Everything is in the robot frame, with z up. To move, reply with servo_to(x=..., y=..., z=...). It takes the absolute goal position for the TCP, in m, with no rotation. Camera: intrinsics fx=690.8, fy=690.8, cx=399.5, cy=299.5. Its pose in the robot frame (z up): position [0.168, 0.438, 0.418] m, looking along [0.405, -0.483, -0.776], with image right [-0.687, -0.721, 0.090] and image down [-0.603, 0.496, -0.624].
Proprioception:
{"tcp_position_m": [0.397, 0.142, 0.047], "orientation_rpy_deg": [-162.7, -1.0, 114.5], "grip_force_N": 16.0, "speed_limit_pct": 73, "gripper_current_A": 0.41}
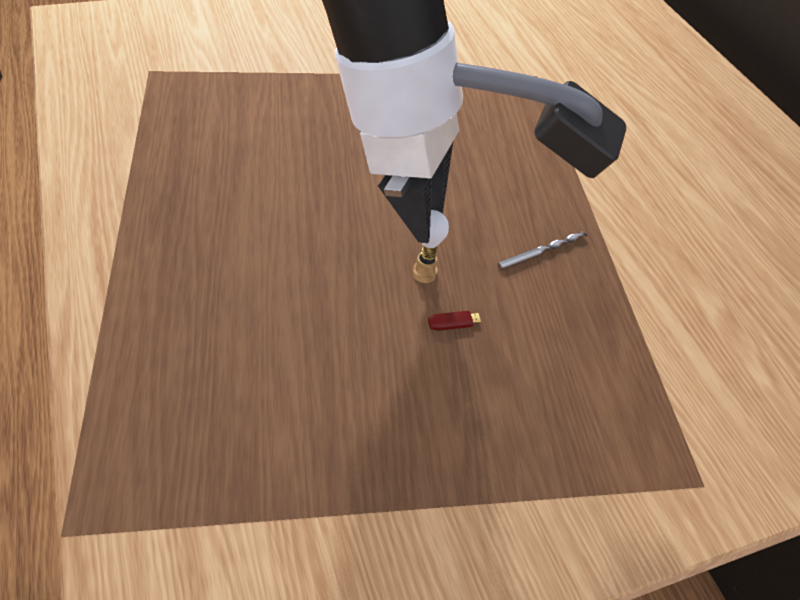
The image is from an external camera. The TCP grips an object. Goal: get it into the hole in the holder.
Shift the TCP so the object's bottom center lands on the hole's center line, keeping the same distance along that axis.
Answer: servo_to(x=0.398, y=0.142, z=0.047)

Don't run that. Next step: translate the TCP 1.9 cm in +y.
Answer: servo_to(x=0.397, y=0.161, z=0.047)
